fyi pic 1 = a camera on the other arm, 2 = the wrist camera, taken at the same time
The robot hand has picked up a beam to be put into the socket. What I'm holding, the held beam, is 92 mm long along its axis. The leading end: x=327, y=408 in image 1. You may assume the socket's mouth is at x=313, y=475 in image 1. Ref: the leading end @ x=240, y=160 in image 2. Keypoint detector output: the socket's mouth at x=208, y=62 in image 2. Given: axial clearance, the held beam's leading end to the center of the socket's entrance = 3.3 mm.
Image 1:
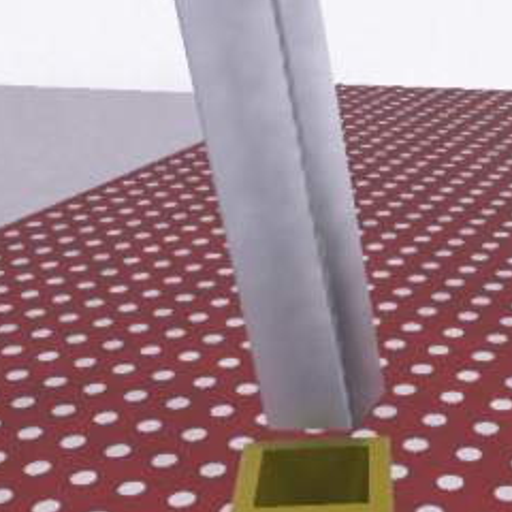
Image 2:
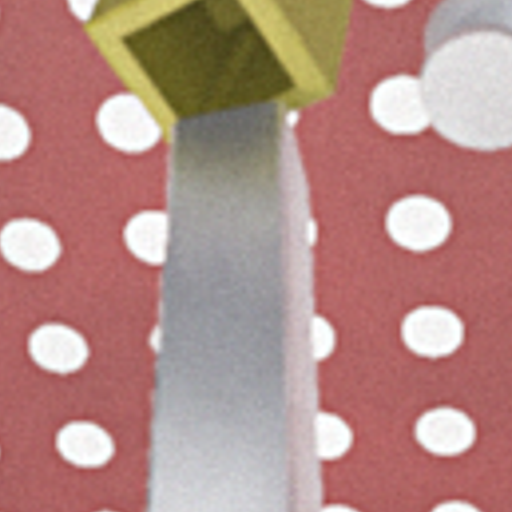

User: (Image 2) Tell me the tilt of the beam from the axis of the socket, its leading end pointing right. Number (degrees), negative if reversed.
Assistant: -7

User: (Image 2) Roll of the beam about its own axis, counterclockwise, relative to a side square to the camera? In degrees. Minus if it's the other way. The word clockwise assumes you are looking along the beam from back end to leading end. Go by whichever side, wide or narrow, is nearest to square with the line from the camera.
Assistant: +14

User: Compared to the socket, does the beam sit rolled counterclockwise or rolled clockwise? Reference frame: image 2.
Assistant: clockwise

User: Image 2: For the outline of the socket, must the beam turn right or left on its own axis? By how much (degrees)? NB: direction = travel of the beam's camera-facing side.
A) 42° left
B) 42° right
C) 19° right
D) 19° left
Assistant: D

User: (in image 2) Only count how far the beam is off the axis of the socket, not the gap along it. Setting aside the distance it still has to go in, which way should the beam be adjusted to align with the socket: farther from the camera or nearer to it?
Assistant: Nearer

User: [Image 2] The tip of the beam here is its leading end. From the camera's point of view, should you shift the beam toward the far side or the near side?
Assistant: The near side

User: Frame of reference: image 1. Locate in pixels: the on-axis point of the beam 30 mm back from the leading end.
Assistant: x=271, y=117

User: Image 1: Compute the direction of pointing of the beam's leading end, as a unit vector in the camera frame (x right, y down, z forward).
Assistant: [0.16, 0.90, 0.41]

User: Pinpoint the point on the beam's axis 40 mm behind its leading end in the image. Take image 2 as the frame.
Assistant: x=237, y=464

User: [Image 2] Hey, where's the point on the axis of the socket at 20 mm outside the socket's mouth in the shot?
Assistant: x=169, y=187

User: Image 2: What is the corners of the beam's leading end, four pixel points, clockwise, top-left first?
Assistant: x=169, y=122, x=284, y=99, x=309, y=196, x=198, y=218

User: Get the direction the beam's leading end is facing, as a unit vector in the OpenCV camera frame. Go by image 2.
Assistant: [-0.03, -0.61, 0.79]

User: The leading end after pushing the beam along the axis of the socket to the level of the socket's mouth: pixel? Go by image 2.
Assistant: x=245, y=140

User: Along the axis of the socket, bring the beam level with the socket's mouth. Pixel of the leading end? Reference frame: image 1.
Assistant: x=329, y=436

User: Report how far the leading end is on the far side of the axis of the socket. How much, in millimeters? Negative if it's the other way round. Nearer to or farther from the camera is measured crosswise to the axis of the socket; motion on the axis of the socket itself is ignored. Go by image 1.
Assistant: +7.8

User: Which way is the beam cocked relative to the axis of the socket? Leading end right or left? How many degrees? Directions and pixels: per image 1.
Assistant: right, 6°

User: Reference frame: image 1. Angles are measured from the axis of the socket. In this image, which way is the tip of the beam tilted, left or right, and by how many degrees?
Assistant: Right, 6 degrees
